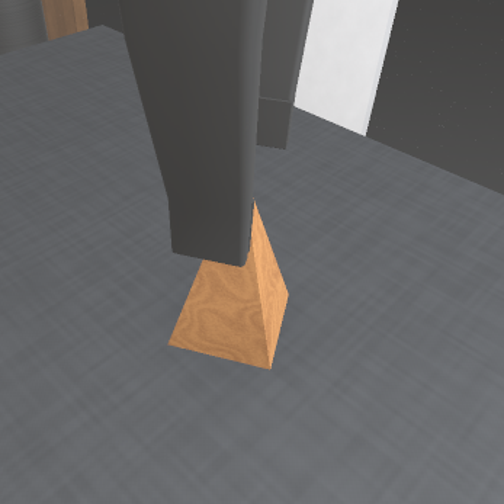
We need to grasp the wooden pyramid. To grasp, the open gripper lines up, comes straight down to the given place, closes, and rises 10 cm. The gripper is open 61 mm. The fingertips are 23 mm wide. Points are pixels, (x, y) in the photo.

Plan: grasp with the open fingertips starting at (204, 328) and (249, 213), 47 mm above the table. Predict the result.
It's held firmly, and lifts cleanly.
